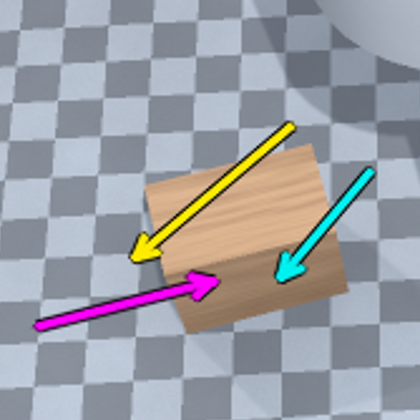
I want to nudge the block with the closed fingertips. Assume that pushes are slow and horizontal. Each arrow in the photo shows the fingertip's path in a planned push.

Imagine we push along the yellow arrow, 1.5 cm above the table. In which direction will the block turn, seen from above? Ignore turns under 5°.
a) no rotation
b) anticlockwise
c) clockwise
b
